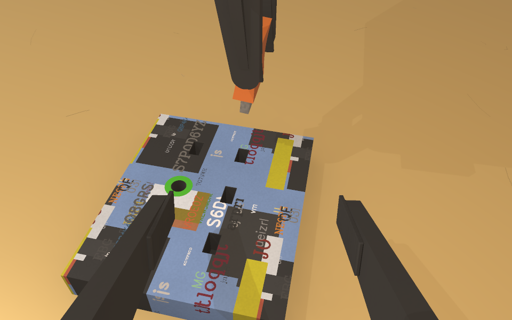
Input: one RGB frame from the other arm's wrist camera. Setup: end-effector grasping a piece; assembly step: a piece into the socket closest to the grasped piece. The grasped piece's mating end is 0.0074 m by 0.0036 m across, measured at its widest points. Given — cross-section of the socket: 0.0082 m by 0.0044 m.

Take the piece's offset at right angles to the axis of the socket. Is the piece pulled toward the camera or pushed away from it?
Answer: pushed
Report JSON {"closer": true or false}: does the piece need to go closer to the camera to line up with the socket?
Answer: {"closer": true}
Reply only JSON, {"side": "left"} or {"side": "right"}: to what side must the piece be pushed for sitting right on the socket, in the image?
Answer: {"side": "left"}
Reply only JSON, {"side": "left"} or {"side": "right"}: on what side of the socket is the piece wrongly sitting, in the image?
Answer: {"side": "right"}
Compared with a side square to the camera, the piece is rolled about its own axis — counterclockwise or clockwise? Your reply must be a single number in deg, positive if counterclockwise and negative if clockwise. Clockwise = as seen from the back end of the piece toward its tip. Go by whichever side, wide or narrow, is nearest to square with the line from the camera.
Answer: -8.5
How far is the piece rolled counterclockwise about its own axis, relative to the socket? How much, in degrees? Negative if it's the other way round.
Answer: 0.0
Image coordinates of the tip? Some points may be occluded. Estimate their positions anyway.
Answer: [246, 107]
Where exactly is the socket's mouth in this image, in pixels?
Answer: [241, 155]
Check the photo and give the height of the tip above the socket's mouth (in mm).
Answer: 25 mm
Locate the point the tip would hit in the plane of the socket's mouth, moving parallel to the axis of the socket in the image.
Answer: [245, 152]
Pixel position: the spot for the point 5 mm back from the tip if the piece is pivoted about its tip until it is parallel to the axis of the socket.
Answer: [246, 97]
